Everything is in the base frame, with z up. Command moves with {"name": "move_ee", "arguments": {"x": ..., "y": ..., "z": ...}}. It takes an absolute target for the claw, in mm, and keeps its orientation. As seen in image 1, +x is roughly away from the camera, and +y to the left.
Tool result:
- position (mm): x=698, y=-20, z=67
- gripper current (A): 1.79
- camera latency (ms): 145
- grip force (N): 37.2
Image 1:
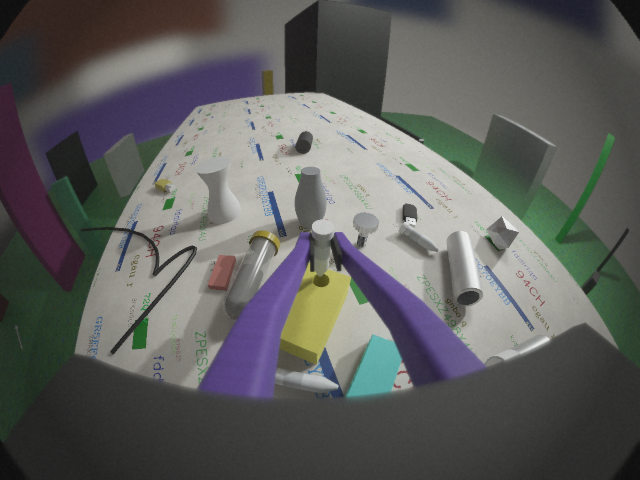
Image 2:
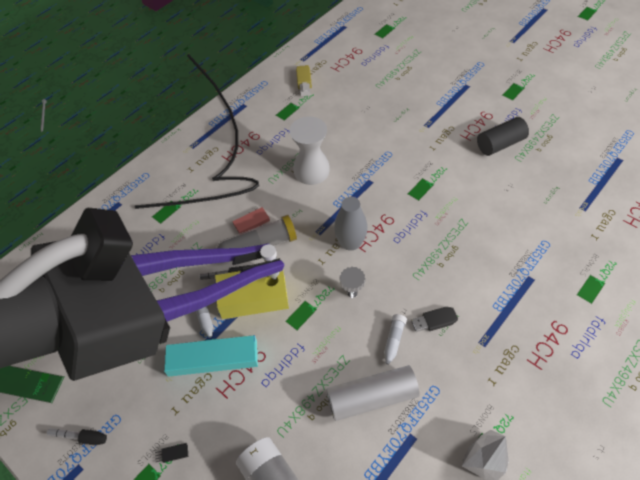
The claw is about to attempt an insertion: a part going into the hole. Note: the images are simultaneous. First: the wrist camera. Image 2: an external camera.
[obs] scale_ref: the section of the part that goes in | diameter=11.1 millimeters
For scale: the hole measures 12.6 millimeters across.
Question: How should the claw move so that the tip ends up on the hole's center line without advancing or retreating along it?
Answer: {"name": "move_ee", "arguments": {"x": 694, "y": -20, "z": 67}}

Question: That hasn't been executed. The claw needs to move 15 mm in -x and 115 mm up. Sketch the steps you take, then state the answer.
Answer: Now at x=698, y=-20, z=67
Move by x=-15, y=0, z=115
x: 698 - 15 = 683
y: -20 + 0 = -20
z: 67 + 115 = 182
Answer: {"name": "move_ee", "arguments": {"x": 683, "y": -20, "z": 182}}

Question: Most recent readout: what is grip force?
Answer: 37.2 N
